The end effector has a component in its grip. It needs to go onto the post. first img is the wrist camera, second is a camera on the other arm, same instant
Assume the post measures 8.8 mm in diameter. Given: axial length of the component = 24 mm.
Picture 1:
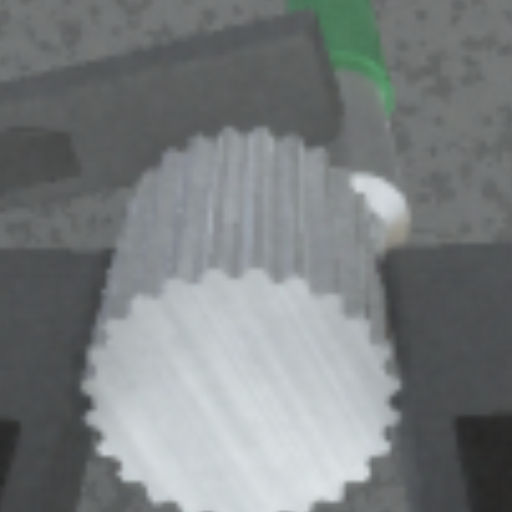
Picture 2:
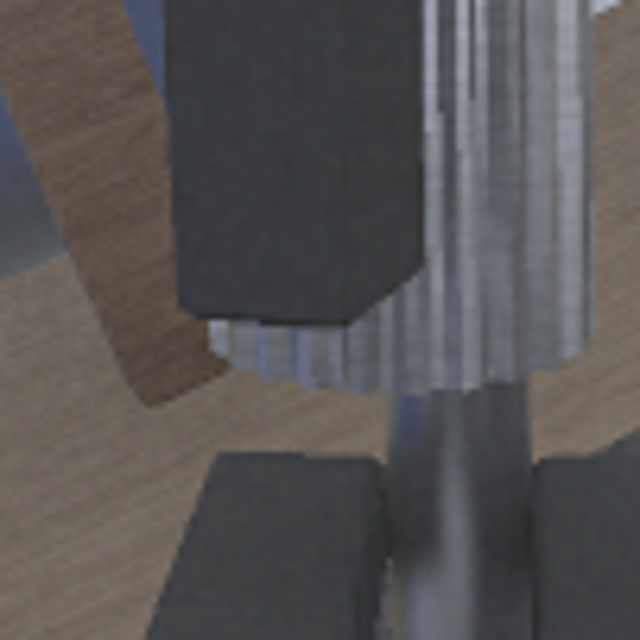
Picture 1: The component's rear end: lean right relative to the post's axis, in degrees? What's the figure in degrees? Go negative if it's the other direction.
0
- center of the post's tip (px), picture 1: [357, 233]
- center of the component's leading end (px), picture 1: [248, 242]
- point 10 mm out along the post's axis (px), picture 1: [365, 291]
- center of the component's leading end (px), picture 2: [402, 332]
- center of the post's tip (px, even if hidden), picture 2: [453, 309]
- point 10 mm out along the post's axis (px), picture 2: [449, 143]
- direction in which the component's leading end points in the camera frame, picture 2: [0.01, 1.00, 0.08]
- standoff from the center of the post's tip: 1.3 mm
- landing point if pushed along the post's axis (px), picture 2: [403, 354]
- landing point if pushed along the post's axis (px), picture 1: [249, 235]
